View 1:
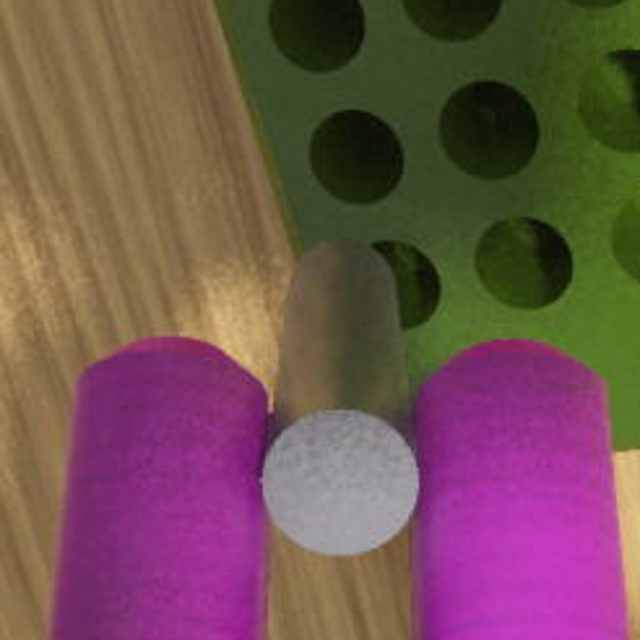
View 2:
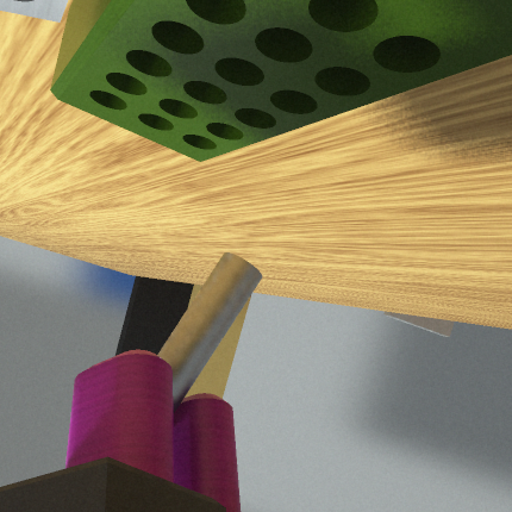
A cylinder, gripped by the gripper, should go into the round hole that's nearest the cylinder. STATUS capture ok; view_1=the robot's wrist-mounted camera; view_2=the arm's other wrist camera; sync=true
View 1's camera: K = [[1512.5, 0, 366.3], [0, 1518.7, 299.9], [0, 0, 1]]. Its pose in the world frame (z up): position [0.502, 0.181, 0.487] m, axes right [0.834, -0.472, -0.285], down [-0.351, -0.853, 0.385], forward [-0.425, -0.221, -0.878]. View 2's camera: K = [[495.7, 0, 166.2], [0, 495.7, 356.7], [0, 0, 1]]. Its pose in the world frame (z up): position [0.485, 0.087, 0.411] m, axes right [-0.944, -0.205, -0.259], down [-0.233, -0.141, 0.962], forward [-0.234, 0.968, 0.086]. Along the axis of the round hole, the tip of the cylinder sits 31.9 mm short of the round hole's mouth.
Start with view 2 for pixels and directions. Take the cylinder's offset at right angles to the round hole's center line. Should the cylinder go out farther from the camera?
No
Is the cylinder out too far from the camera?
Yes
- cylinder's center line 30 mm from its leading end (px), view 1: [340, 466]
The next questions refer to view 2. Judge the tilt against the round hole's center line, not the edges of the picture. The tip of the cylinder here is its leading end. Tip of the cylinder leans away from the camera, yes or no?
Yes
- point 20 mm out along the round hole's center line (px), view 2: [246, 182]
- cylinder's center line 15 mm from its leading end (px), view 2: [189, 347]
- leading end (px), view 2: [242, 265]
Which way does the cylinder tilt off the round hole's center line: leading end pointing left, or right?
right
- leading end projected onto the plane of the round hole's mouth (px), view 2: [301, 54]
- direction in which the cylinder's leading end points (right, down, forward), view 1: [-0.01, -0.27, 0.96]
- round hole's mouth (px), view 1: [488, 130]
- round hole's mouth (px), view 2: [283, 46]
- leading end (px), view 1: [341, 291]
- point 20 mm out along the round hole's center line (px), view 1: [427, 212]
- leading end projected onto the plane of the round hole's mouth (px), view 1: [456, 145]
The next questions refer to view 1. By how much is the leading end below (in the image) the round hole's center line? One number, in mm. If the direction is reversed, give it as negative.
1.5
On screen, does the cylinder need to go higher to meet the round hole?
Yes
